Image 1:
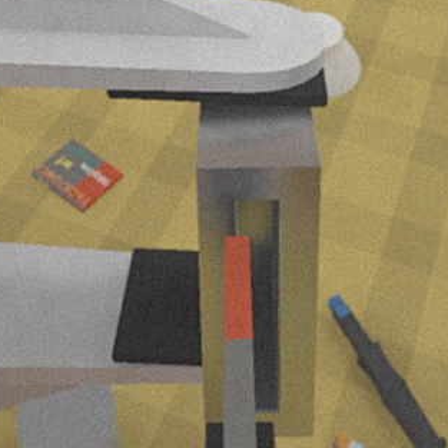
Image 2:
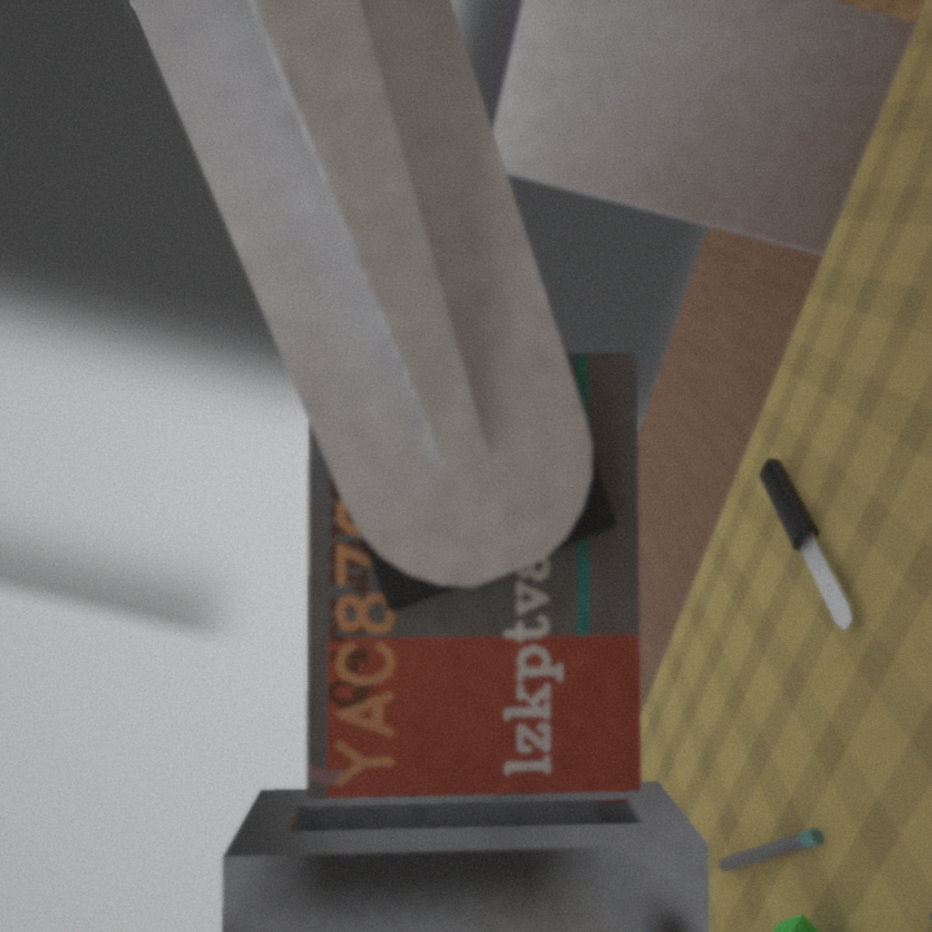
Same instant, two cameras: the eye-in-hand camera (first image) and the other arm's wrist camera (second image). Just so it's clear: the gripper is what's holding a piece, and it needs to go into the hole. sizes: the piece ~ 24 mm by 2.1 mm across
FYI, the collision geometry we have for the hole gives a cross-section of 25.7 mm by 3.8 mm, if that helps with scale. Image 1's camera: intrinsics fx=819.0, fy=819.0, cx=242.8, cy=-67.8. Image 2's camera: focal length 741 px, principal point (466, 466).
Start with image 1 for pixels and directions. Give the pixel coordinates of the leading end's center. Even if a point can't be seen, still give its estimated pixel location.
(238, 339)

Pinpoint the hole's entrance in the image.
(258, 312)

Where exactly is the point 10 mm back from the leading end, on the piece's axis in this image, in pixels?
(239, 438)

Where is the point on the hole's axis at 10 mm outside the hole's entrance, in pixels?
(263, 404)

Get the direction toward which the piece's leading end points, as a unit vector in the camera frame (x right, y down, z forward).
[-0.02, -0.34, 0.94]

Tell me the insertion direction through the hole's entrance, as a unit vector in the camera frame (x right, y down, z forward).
[-0.02, -0.34, 0.94]

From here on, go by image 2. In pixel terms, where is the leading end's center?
(474, 790)

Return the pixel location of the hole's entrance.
(465, 814)

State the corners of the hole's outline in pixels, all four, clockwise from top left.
(298, 807), (626, 800), (640, 822), (288, 830)

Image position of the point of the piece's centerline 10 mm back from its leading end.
(474, 652)

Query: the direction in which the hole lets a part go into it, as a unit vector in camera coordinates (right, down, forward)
[0.00, 1.00, -0.03]

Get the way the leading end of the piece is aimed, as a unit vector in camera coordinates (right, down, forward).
[0.00, 1.00, -0.03]

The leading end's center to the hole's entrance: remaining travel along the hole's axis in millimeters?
3 mm

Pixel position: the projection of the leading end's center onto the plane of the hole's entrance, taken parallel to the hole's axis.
(474, 826)

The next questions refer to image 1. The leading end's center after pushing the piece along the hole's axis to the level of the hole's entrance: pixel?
(238, 317)

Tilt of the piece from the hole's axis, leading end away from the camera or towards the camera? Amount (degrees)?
0 deg

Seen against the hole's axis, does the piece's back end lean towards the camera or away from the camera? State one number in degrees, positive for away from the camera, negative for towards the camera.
0

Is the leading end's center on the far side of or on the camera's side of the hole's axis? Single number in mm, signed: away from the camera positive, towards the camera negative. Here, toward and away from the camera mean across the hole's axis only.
1

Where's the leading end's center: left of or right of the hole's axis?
left

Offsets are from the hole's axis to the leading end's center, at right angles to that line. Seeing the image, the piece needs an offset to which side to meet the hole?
The right

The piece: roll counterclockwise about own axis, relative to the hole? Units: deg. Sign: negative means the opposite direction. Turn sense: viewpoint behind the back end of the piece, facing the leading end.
0

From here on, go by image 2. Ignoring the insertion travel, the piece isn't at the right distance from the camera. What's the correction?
Move it farther from the camera.

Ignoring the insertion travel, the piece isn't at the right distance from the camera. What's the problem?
It's too close to the camera.
